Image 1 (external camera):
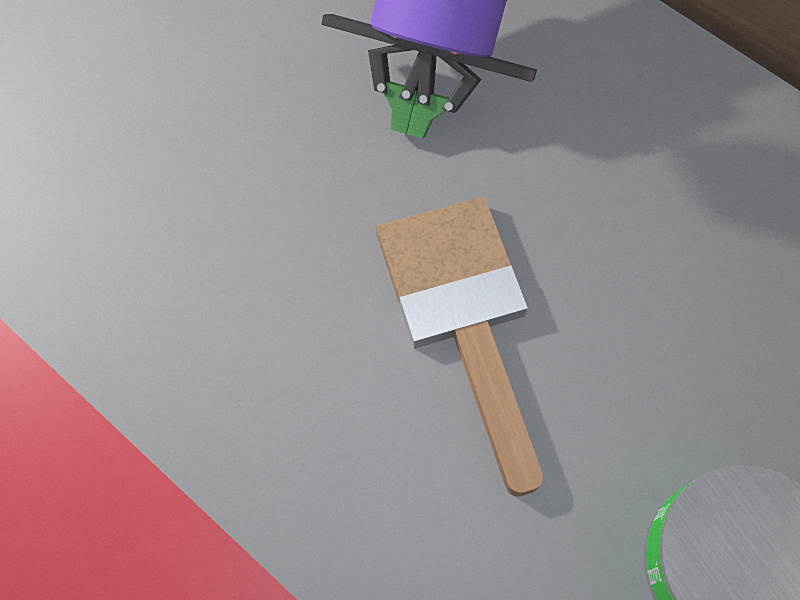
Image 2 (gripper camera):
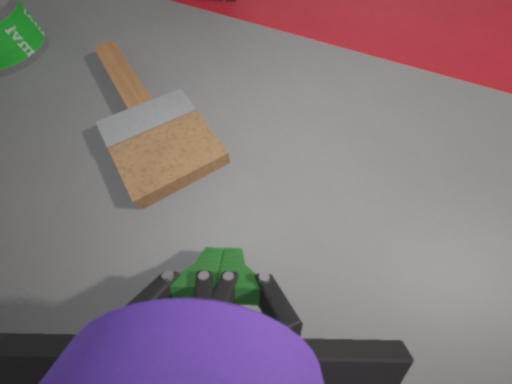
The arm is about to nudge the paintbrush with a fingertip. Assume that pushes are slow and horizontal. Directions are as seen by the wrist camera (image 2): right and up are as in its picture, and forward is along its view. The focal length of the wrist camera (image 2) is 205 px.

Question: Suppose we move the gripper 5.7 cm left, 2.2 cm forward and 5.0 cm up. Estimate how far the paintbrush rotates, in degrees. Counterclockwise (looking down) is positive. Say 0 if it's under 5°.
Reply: -12
